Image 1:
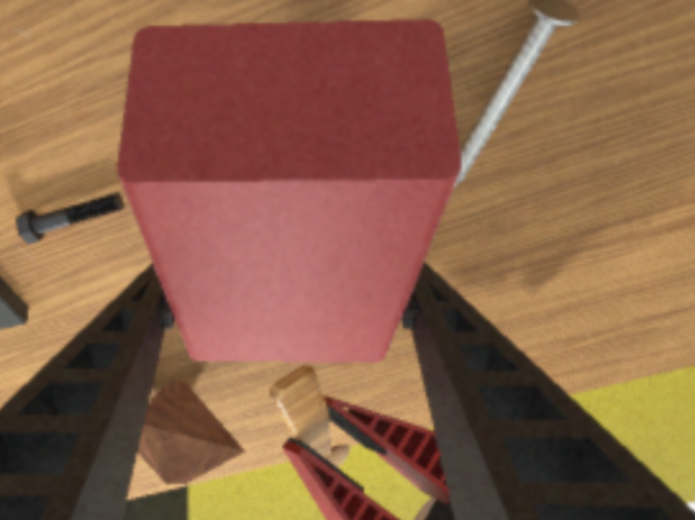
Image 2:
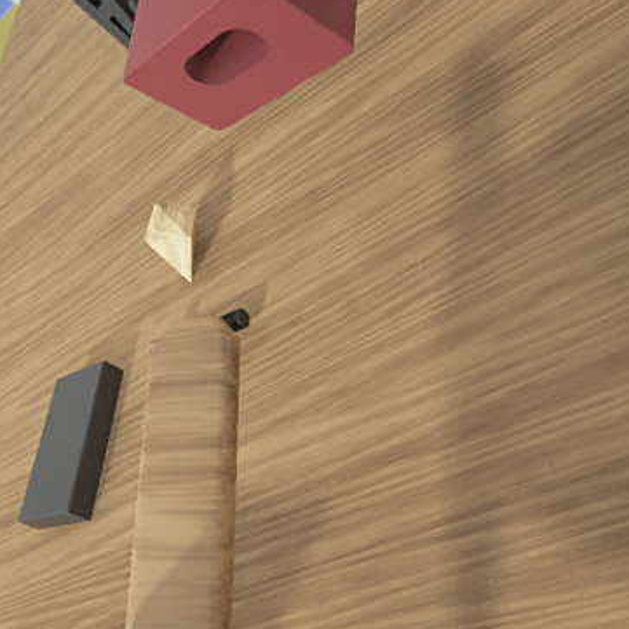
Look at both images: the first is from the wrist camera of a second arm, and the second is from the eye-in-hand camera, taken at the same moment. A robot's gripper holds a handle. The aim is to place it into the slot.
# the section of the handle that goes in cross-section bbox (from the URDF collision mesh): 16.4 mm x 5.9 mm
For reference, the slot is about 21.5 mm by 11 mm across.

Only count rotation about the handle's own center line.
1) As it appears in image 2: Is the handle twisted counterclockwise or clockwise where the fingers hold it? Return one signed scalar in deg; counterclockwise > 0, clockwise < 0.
23
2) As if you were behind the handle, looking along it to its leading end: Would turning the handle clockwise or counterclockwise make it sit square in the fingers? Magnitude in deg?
Clockwise, 23°
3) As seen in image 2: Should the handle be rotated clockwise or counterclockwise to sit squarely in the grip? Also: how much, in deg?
Clockwise, 23°
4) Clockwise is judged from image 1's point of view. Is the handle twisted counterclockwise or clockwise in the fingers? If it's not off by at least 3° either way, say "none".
Clockwise
